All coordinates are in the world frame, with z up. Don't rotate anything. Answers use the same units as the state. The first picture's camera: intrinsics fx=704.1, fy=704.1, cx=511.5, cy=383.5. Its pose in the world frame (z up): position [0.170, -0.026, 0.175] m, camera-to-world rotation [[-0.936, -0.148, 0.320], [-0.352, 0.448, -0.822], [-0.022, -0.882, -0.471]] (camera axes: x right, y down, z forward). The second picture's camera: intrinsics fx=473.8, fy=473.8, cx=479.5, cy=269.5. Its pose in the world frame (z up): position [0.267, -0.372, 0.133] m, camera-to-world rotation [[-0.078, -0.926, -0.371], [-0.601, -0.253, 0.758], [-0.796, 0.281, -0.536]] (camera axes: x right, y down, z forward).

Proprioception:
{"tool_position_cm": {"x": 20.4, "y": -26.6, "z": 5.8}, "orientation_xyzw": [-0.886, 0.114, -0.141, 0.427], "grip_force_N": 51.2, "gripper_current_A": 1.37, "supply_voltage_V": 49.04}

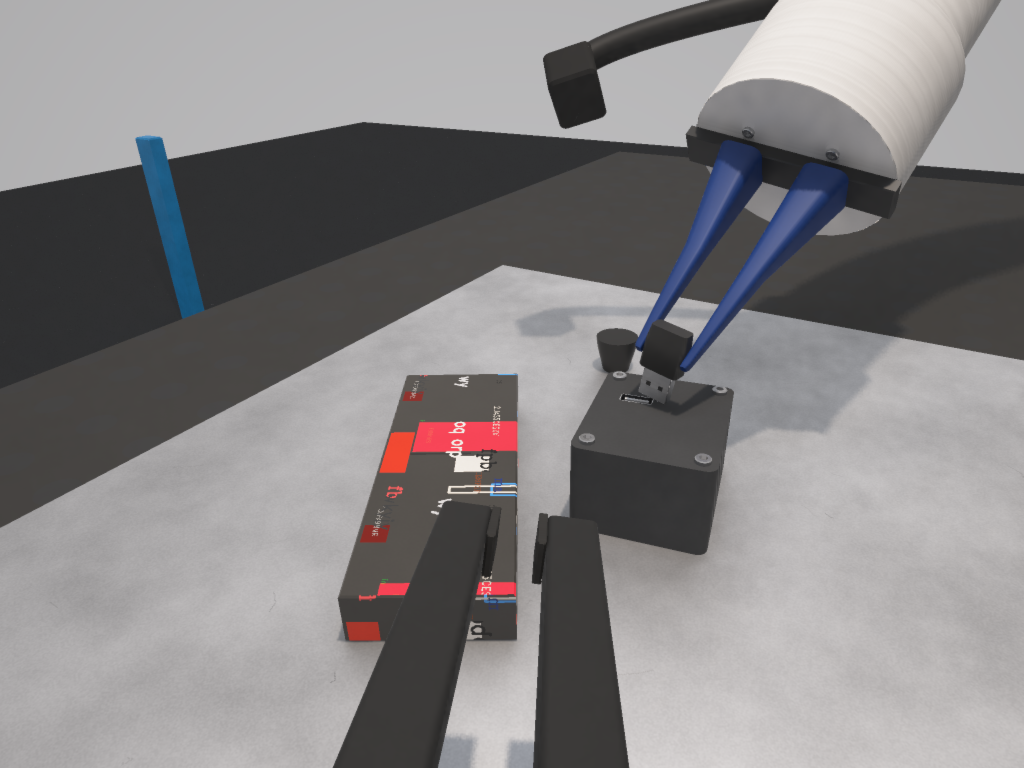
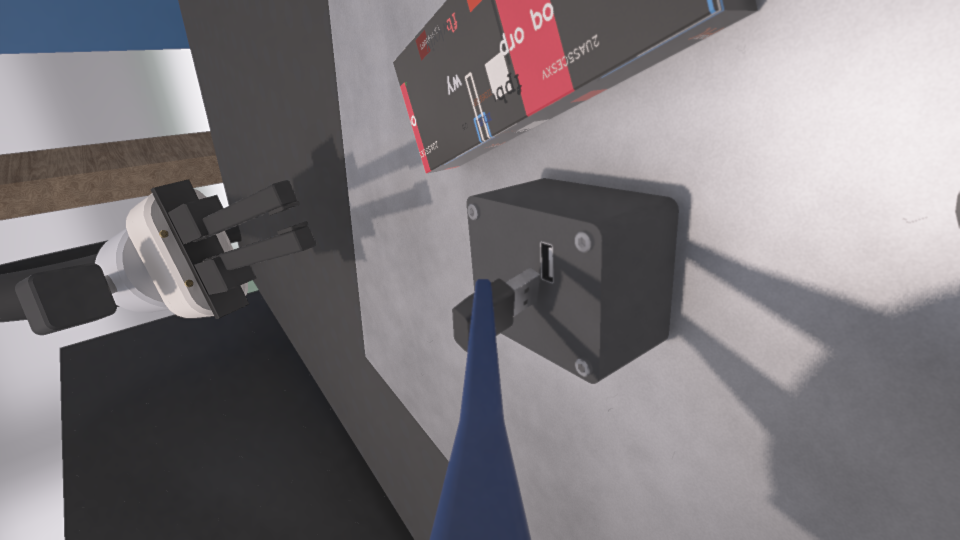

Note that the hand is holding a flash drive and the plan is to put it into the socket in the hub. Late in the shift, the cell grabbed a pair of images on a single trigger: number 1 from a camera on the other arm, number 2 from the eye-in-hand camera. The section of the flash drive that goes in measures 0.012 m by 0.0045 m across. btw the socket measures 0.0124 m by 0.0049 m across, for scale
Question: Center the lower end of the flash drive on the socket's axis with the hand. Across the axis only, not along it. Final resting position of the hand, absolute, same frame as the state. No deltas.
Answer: {"x": 21.1, "y": -26.8, "z": 5.8}
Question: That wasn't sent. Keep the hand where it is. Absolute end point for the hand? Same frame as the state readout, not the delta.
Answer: {"x": 20.4, "y": -26.6, "z": 5.8}
